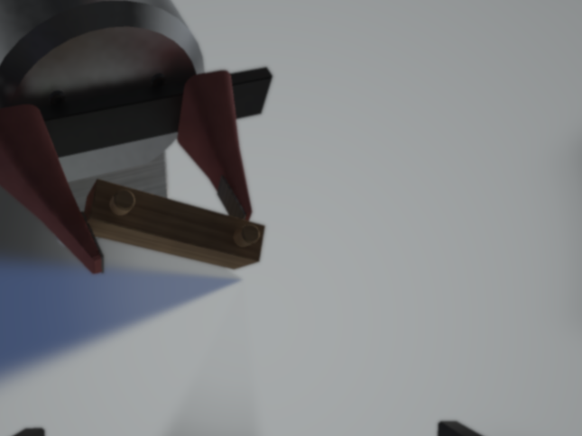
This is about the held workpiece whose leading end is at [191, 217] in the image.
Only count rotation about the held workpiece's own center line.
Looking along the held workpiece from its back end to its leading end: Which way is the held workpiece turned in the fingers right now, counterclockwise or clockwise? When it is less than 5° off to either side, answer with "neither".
Counterclockwise
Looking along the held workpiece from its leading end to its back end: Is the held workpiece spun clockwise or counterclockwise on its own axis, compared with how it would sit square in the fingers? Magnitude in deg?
Clockwise, 30°
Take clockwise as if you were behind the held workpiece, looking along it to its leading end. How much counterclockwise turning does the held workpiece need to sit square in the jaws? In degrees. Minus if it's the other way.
-30
